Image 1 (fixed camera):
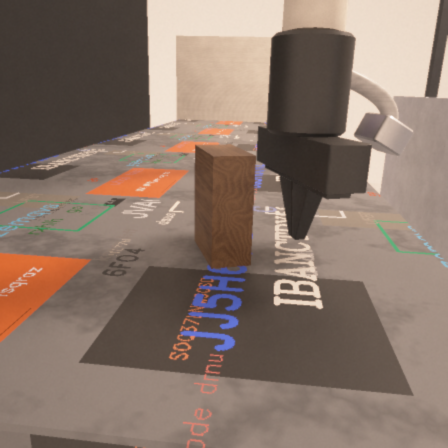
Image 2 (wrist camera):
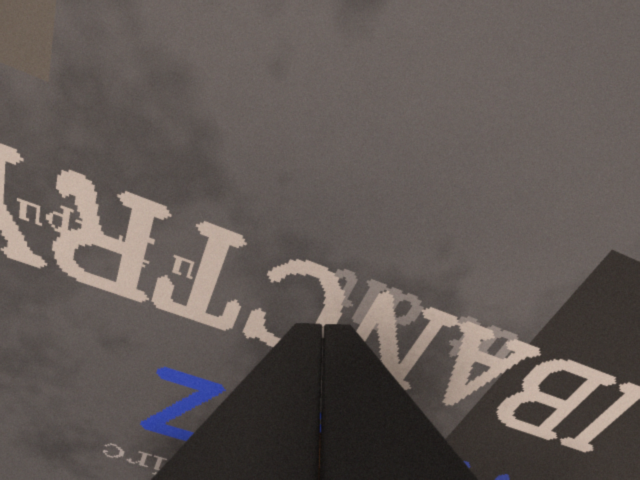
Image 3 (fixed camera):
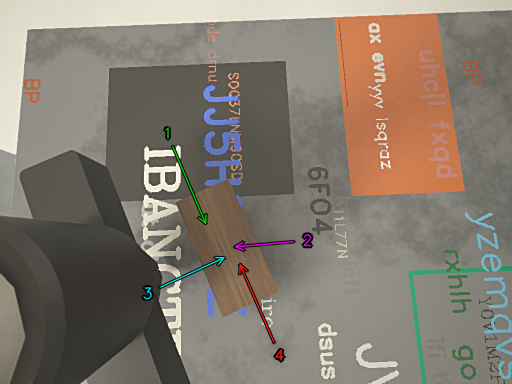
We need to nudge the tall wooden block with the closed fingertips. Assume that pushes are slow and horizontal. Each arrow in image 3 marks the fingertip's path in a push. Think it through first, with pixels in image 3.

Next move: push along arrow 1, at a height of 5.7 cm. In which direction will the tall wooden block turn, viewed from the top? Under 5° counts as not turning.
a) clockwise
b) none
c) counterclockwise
Center of mass: [232, 244]
Path: [172, 146] to [205, 223]
Looking along the push, its line passes 0.9 cm right of the center of mass.
Pushing on the right turns it counterclockwise.
Answer: c
